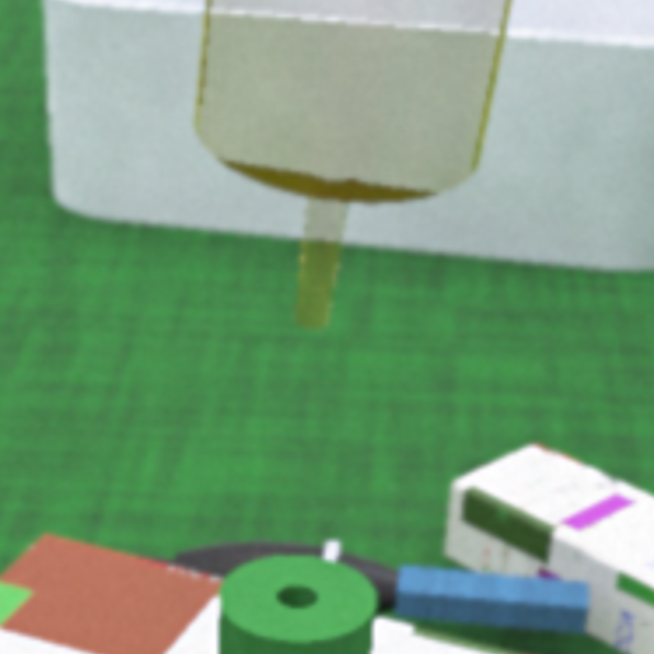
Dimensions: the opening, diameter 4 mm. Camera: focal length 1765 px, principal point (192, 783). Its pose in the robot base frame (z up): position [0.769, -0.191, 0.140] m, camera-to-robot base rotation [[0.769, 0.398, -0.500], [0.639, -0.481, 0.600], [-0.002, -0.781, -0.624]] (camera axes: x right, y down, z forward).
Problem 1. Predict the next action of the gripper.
Swing the held syringe's upper end 5° left and 6° farther from the camera, pivoting on its tip. Shift the held syringe 2.0 mm closer to the camera. Then slide it straight in.
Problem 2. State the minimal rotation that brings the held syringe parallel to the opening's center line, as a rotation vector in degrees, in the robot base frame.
[-2, -8, 0]
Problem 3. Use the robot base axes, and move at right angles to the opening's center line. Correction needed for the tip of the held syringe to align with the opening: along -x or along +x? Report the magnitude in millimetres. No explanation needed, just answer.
+x, 1.0 mm
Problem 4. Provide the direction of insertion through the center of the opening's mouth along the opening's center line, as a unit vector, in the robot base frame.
[0.00, 0.00, -1.00]
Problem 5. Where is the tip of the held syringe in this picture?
(310, 320)
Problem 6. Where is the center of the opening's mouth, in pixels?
(297, 596)
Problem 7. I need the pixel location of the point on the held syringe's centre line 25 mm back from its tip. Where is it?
(353, 30)
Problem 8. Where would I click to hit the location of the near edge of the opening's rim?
(296, 608)
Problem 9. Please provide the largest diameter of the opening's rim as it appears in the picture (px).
42 px
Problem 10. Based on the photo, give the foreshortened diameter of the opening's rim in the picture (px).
23 px
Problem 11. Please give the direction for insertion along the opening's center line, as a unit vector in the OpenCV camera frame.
[0.00, 0.78, 0.62]
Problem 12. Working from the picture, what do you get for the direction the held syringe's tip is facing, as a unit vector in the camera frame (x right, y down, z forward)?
[-0.08, 0.71, 0.70]
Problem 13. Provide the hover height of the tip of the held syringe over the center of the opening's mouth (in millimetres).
27.1 mm
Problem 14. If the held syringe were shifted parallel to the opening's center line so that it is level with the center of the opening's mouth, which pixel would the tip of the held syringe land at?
(299, 585)
